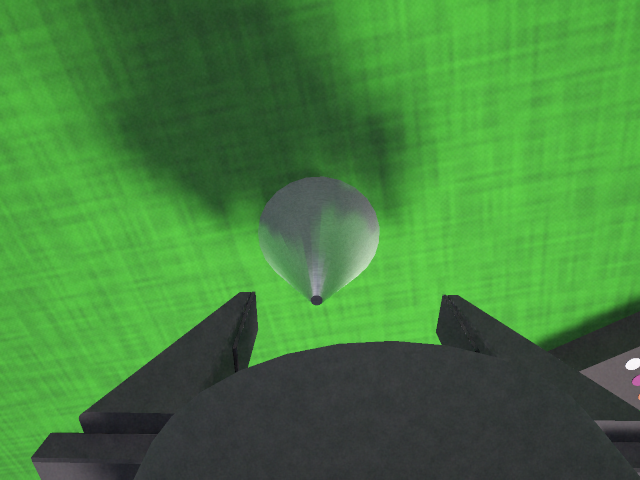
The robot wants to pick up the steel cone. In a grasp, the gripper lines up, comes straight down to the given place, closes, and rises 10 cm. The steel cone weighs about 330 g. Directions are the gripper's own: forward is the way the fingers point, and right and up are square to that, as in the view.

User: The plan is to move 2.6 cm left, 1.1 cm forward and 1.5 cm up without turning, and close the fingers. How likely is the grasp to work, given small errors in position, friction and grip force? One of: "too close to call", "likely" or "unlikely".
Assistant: too close to call

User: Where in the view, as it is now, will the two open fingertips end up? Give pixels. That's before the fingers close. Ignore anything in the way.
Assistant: [191, 256] and [366, 259]

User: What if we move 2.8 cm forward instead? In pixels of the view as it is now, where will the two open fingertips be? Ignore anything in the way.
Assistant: [268, 272] and [418, 274]
